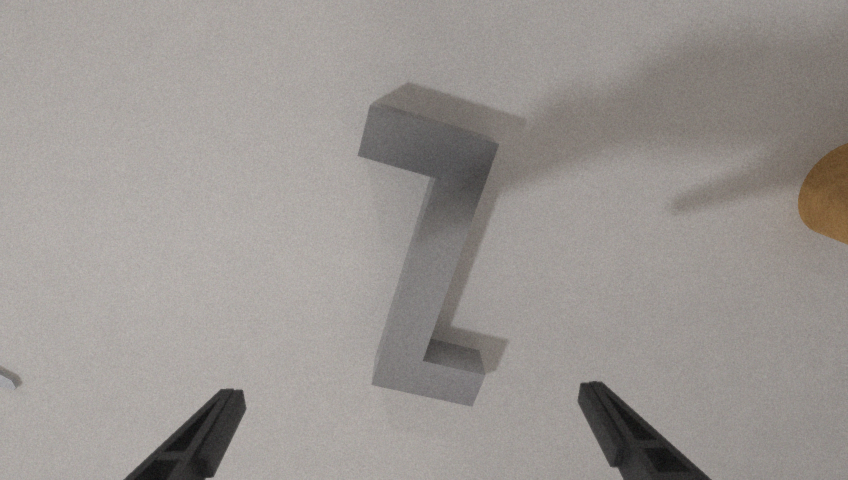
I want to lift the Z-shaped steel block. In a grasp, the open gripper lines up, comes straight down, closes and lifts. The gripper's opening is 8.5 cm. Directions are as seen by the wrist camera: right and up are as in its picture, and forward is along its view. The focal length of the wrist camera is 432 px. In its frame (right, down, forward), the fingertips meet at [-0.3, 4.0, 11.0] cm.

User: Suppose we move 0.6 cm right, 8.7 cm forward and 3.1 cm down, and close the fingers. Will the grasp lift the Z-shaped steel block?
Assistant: No.

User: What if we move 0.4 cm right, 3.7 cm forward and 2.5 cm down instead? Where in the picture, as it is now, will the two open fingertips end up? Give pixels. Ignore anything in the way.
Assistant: [300, 431] and [550, 425]

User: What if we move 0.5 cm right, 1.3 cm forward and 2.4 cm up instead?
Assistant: [282, 295] and [580, 290]
